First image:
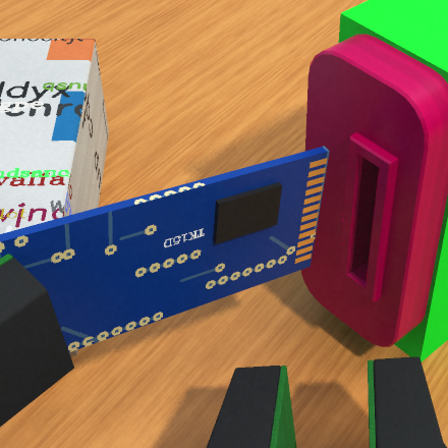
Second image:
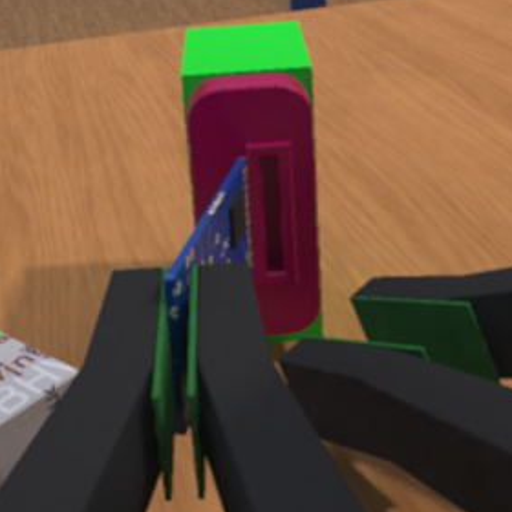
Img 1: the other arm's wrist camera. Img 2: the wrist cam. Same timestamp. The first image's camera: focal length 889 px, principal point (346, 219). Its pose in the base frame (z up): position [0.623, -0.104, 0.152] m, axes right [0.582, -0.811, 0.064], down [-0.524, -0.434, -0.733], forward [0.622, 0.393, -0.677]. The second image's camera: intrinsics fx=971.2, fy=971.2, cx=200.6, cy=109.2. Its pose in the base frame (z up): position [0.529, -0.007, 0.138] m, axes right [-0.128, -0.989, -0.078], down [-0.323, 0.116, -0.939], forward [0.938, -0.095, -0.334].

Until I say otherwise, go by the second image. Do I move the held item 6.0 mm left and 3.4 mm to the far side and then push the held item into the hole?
No. That move goes the wrong way. Tilt the held item's rear end 11° right and 7° to the far side, pivoting on its tip. Shift the held item 6.0 mm right and 3.4 mm to the far side. Then push it straight in.
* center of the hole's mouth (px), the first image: (361, 224)
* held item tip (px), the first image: (317, 208)
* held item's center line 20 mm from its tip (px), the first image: (221, 239)
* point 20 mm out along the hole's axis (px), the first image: (282, 278)
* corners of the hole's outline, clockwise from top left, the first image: (360, 158), (376, 169), (363, 284), (349, 273)
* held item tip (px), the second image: (245, 216)
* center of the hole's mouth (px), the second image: (272, 216)
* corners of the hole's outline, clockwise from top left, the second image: (260, 158), (277, 157), (284, 272), (268, 273)
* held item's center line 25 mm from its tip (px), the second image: (224, 259)
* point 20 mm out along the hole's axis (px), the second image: (278, 258)
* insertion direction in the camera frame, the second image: [0.02, -0.34, 0.94]
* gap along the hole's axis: 5.6 mm
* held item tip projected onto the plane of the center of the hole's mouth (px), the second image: (245, 205)
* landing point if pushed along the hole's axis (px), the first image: (339, 195)

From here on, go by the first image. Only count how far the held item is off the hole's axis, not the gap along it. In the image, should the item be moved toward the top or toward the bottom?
Bottom

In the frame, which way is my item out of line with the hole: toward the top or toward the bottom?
top

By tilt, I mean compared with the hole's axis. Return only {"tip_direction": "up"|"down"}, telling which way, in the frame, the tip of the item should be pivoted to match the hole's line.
{"tip_direction": "up"}

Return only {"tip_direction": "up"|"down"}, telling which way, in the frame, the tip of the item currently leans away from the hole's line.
{"tip_direction": "down"}
